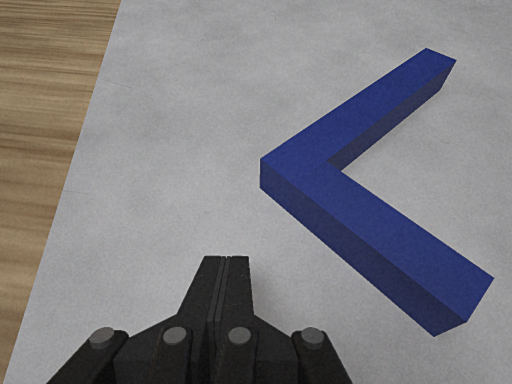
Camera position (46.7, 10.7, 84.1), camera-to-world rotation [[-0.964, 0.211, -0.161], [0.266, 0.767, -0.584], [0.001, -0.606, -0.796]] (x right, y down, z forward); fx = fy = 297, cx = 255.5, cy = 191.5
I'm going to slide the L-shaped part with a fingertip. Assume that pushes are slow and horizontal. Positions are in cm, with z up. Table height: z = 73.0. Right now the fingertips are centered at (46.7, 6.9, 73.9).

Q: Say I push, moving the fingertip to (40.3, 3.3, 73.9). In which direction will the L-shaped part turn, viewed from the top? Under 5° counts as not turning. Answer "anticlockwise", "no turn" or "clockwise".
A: no turn

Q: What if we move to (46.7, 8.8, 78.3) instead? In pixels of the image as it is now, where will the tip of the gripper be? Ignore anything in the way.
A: (228, 298)

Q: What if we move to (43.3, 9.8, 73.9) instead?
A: (352, 344)

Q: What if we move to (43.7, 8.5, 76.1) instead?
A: (341, 281)

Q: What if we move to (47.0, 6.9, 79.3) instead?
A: (190, 193)
